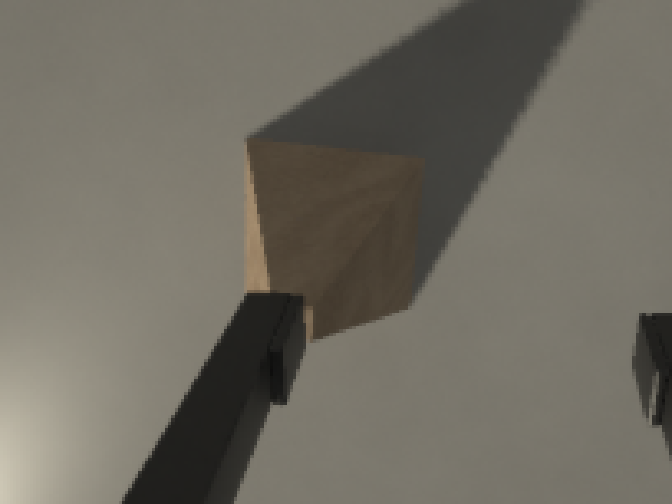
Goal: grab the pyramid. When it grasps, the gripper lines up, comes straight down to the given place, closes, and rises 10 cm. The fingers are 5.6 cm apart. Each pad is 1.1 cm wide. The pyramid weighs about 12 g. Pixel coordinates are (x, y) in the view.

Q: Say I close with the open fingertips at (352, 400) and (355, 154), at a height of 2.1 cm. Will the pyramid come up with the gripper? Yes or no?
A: Yes
